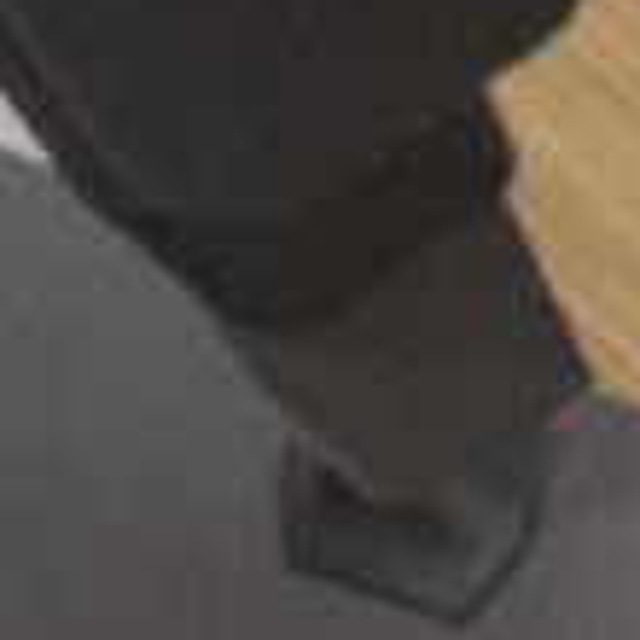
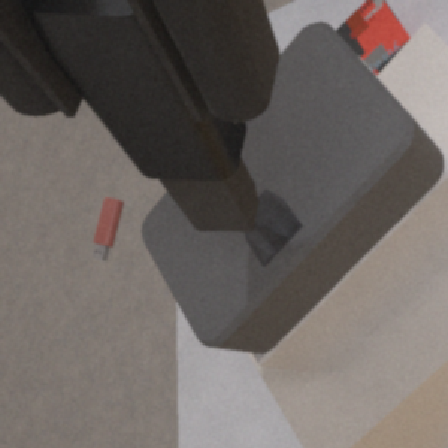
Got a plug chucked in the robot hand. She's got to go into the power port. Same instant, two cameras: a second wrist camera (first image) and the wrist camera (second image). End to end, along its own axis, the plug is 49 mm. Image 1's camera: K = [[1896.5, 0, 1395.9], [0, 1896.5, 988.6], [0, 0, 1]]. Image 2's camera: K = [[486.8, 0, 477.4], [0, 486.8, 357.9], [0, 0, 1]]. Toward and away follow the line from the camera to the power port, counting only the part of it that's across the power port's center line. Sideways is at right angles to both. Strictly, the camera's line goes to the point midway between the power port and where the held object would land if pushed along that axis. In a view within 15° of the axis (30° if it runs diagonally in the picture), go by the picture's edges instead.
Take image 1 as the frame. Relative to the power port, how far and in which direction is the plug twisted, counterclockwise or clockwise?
It's twisted 35° clockwise.
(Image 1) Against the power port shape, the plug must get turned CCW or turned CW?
CCW
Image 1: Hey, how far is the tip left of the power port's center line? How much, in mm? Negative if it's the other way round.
0
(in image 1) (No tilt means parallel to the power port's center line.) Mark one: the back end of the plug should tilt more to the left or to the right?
right
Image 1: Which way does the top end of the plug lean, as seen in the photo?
Left
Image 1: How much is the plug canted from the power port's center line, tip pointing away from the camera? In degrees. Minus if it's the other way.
-2
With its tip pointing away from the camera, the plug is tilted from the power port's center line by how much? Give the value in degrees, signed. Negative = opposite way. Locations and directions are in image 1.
-2
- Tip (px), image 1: [436, 399]
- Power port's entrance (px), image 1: [414, 491]
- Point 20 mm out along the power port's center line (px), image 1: [456, 316]
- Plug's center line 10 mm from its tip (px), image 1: [364, 279]
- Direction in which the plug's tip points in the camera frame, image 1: [-0.05, 0.40, 0.92]
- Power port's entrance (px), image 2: [267, 224]
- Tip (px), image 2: [231, 207]
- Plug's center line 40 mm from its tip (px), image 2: [132, 42]
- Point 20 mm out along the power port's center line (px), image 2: [200, 193]
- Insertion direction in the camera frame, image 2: [0.35, 0.09, 0.93]
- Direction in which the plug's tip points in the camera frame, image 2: [-0.05, 0.40, 0.92]
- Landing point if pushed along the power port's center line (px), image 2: [267, 224]
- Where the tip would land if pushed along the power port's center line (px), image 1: [413, 494]
